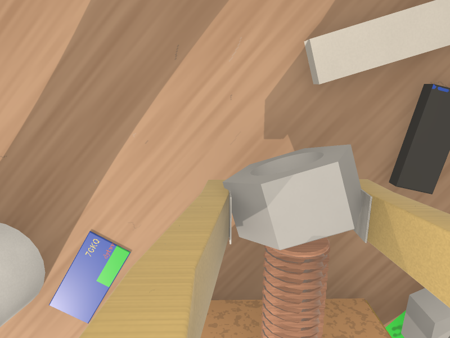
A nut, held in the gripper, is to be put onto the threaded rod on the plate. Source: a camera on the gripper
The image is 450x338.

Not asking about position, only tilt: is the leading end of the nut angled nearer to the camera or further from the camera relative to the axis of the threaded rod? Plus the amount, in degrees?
1° nearer

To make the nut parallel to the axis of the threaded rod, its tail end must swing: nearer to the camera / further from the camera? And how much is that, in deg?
1° nearer

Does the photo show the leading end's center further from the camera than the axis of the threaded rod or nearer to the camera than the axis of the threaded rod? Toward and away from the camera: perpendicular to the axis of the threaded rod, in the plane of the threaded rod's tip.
Nearer

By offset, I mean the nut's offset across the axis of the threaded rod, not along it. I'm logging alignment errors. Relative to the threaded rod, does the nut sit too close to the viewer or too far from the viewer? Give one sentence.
It sits too close to the viewer.
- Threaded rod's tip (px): [297, 237]
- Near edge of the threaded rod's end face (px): [295, 252]
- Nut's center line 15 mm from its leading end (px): [290, 178]
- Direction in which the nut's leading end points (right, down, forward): [0.28, 0.95, 0.15]
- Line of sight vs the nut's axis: 70°
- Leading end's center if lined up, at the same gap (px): [298, 214]
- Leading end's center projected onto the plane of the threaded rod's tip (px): [299, 244]
